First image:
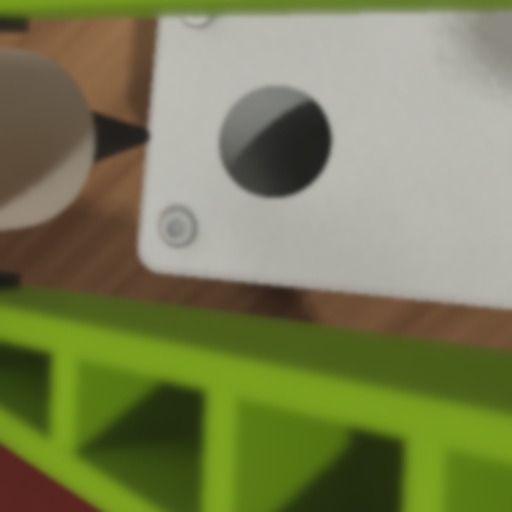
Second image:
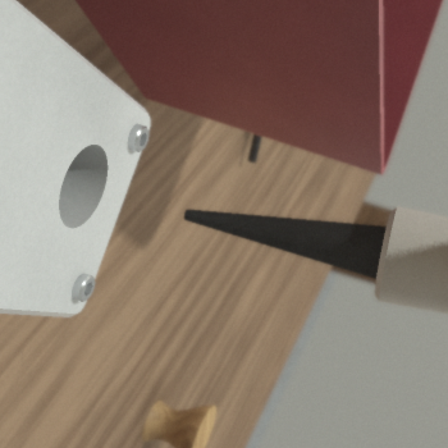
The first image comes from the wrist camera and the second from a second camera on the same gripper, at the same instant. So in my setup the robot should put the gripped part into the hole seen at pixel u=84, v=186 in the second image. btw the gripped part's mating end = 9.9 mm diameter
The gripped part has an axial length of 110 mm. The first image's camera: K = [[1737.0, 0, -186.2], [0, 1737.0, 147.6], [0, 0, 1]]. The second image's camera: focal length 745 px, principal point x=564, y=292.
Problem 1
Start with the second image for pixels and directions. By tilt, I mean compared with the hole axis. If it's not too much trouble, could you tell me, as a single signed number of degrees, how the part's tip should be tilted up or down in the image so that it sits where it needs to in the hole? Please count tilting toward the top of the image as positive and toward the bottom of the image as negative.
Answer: +6.3°
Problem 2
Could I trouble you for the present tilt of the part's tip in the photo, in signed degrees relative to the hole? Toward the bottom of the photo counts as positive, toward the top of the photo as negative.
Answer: +6.3°
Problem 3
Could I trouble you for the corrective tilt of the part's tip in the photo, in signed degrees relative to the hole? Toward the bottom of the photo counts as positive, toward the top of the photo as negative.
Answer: -6.3°
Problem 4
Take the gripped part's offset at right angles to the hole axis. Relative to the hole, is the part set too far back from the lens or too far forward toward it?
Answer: Too far back from the lens, 12.1 mm.
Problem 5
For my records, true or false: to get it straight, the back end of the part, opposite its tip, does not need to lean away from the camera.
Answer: True
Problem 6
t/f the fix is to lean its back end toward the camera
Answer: true
